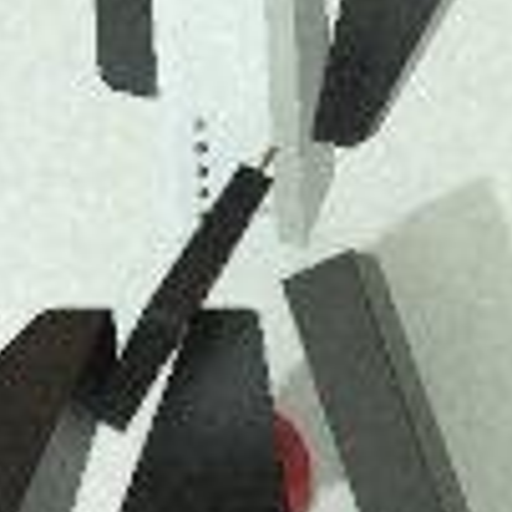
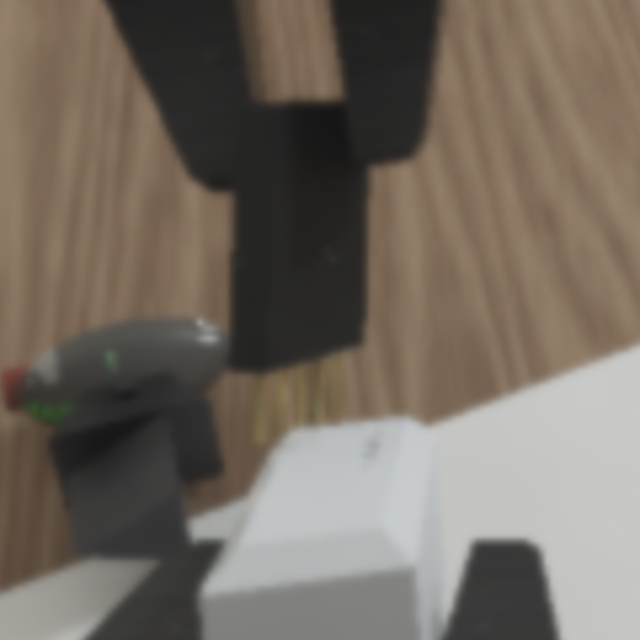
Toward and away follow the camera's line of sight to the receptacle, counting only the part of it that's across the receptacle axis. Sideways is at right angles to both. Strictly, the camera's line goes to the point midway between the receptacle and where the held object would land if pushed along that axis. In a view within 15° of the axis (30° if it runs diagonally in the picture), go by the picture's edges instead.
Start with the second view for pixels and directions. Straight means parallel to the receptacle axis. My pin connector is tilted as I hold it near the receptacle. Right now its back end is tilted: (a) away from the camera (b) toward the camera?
a
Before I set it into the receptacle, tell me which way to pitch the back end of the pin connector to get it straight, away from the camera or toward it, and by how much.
Toward the camera by 1.9°
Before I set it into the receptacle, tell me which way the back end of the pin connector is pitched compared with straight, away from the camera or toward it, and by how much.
Away from the camera by 1.9°
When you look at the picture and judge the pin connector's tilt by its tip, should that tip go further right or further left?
The tip should go further right.
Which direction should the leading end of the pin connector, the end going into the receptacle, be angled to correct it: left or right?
right
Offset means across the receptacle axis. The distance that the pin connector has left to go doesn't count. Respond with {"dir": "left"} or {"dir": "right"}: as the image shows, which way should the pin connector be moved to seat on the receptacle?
{"dir": "right"}
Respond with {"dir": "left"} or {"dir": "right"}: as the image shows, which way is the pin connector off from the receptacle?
{"dir": "left"}
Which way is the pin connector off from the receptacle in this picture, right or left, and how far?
Left, 5.5 mm
